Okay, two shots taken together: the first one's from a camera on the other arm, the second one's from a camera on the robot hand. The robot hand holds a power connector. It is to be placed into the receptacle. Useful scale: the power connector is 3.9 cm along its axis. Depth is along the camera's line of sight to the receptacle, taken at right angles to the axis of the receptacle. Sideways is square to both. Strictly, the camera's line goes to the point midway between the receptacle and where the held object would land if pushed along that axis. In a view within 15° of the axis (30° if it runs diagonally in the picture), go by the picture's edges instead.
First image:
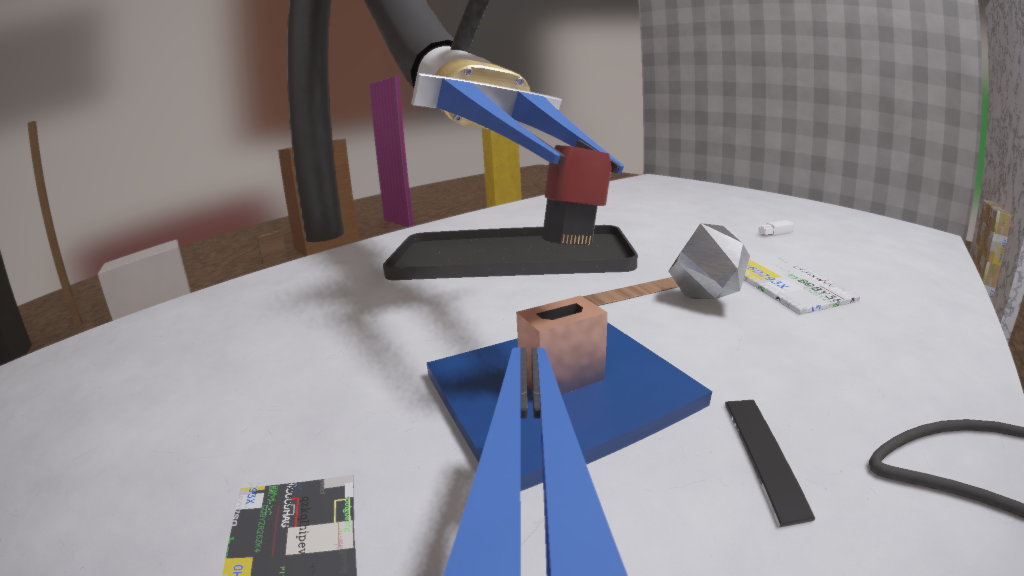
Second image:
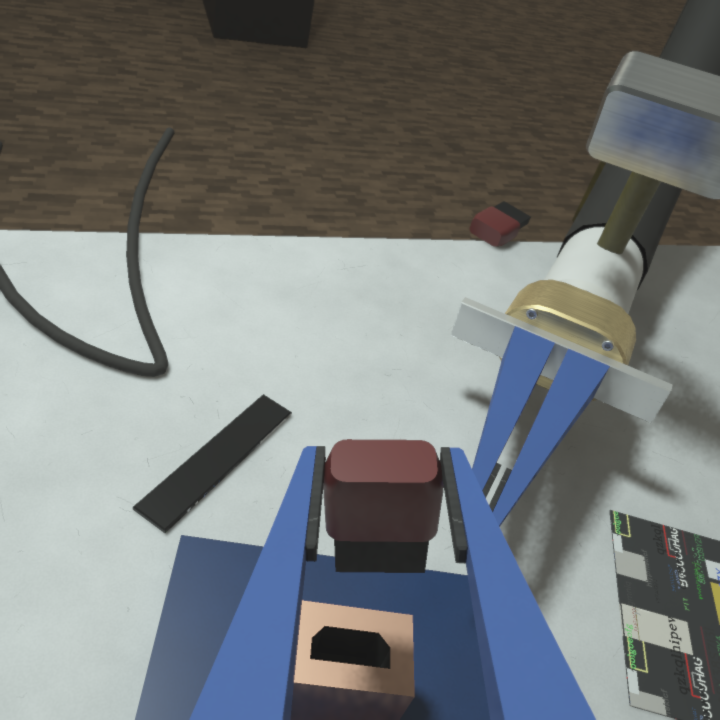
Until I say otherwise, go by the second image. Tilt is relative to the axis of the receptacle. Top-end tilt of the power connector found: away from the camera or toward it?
The top end is tilted 6° toward the camera.
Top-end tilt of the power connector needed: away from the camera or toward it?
The top end needs tilting 6° away from the camera.
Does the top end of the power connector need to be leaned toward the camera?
No
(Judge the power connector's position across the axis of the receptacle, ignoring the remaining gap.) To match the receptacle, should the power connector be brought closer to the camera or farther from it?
Closer
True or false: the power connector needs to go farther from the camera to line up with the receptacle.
False
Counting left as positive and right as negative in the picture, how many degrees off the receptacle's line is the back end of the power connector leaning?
10°
